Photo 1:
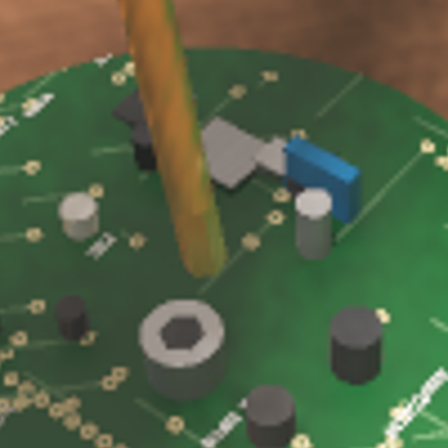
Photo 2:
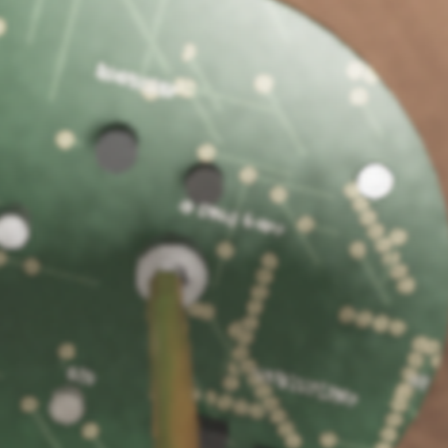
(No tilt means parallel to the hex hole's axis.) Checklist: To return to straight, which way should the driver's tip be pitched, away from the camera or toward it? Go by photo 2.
The tip should be pitched 4° away from the camera.

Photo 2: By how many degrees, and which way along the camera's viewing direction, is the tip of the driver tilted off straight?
4° toward the camera

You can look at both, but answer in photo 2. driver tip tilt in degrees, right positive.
-2

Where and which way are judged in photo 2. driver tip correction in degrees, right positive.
2

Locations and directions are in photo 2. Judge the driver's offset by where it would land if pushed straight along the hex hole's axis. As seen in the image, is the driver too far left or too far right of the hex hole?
Too far left

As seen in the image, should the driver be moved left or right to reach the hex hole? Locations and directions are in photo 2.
Right

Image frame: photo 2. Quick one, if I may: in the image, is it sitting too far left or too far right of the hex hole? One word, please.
left

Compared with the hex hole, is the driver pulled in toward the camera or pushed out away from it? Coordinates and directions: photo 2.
Pulled in

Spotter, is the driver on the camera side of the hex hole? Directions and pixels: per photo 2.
Yes

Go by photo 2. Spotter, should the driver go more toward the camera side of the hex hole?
No
